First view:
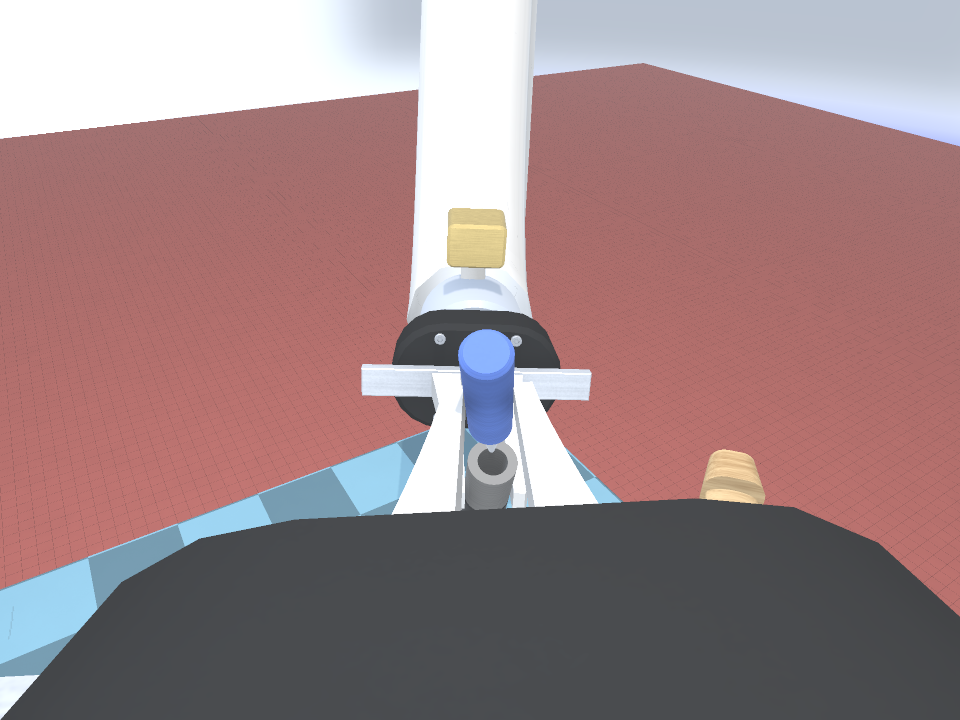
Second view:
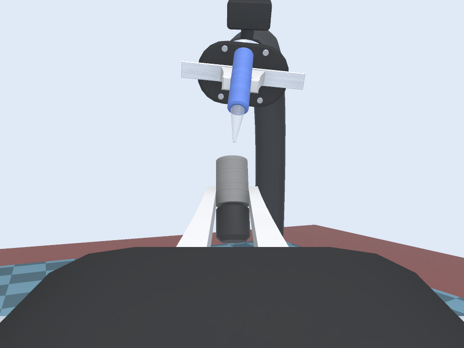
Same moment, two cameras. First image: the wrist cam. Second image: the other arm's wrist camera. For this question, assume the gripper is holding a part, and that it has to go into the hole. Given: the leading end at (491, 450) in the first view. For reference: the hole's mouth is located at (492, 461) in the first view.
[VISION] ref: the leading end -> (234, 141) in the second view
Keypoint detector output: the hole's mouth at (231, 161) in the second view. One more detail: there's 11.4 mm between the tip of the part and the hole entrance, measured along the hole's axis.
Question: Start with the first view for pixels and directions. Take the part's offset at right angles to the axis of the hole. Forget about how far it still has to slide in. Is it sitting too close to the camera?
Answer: Yes
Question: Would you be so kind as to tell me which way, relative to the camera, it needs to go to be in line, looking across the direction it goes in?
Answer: Away from the camera
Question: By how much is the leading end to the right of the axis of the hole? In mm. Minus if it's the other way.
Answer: -1
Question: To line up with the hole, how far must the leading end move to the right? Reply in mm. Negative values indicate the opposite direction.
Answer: +1
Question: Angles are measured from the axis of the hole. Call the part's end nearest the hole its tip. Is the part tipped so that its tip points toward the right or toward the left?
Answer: Its tip points toward the right.
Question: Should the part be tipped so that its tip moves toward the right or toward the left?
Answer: Its tip should move toward the left.
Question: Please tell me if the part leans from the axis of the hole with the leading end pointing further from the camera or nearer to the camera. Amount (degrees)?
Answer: 10° further
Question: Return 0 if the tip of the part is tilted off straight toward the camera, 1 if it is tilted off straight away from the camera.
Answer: 1
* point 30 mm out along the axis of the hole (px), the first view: (503, 410)
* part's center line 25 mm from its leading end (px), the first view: (490, 419)
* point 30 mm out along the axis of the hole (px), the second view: (230, 107)
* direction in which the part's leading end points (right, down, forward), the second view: [-0.09, 0.87, -0.48]
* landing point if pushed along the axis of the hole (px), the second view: (234, 163)
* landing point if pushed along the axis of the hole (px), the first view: (488, 467)
